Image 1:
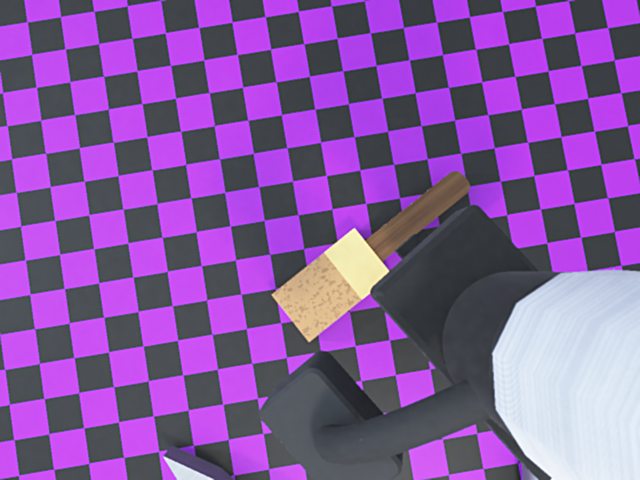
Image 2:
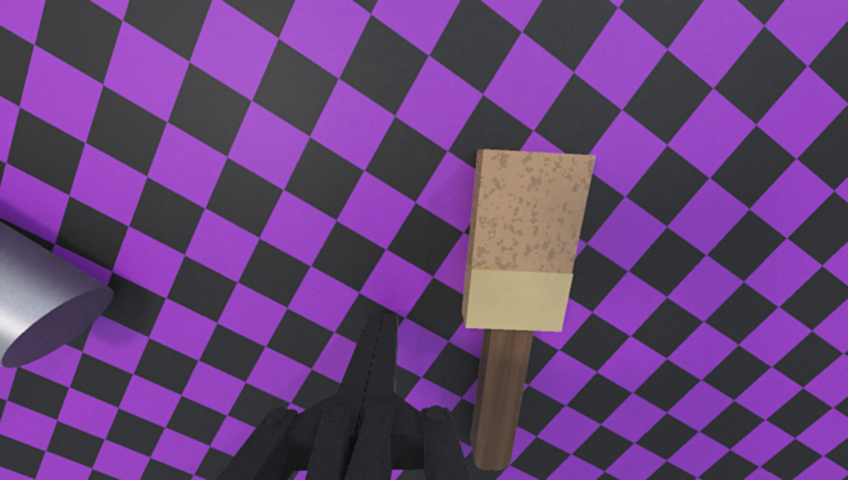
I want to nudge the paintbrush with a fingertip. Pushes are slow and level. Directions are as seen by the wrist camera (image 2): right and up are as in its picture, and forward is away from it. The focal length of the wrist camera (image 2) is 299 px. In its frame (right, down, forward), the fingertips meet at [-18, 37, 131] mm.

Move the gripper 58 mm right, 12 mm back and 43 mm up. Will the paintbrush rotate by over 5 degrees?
Yes.

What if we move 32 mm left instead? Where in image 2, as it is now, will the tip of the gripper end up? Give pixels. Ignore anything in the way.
[310, 325]
